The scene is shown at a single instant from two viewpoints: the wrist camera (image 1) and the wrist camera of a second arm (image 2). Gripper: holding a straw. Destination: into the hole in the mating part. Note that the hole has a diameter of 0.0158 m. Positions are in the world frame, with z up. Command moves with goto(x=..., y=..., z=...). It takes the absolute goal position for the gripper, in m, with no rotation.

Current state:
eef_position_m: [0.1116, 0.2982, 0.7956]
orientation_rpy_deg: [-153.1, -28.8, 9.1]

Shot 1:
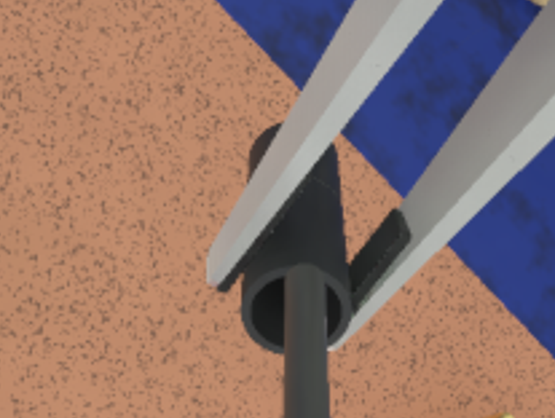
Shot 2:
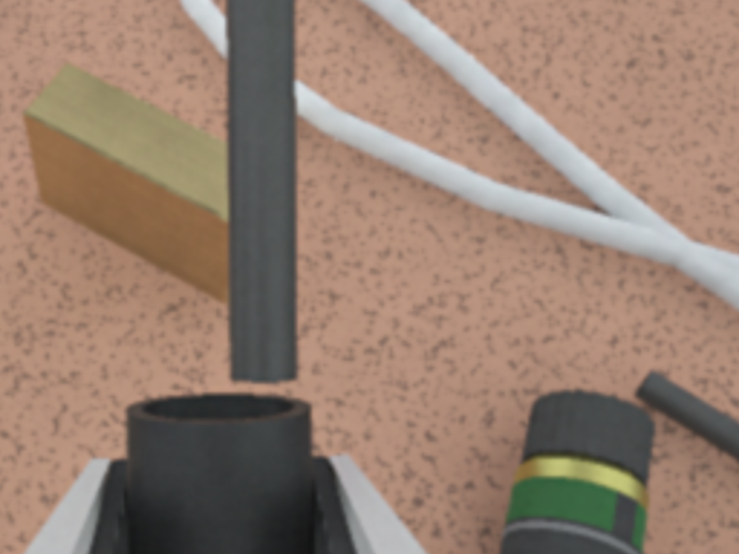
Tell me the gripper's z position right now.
0.7956
